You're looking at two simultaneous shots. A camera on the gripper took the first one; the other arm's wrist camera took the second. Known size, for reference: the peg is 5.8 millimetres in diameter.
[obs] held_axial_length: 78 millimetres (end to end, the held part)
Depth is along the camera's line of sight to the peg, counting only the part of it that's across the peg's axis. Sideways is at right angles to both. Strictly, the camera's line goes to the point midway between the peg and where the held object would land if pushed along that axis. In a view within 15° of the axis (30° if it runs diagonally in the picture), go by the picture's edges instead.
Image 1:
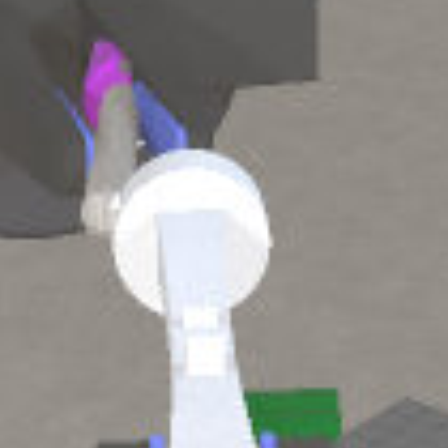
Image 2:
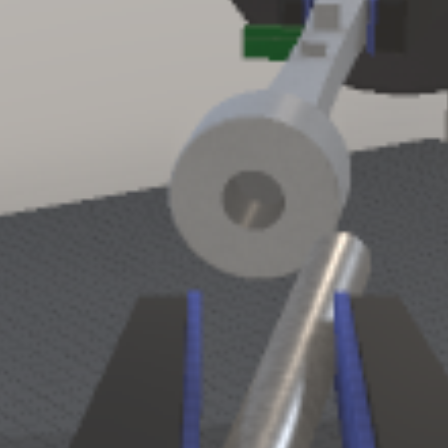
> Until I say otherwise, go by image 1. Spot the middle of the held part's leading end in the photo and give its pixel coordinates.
[189, 222]
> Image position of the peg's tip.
[105, 217]
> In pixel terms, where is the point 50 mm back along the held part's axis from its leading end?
[205, 397]
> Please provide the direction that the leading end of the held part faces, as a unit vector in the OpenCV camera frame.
[0.04, -0.42, 0.91]
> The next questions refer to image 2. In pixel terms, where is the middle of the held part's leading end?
[253, 200]
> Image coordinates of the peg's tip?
[341, 257]
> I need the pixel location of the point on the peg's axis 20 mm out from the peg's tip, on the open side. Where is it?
[370, 181]
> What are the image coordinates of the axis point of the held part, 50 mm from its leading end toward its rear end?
[323, 55]
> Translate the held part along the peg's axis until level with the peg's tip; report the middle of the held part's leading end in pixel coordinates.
[236, 231]
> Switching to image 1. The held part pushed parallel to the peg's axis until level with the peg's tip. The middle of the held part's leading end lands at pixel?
[189, 201]
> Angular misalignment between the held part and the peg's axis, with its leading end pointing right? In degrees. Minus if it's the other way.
-1
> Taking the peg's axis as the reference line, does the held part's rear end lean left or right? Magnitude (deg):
right, 1°
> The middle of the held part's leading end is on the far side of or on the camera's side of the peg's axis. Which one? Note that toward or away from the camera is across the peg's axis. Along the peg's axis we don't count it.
camera's side
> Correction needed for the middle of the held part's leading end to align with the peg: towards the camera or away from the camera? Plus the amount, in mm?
away, 2.5 mm
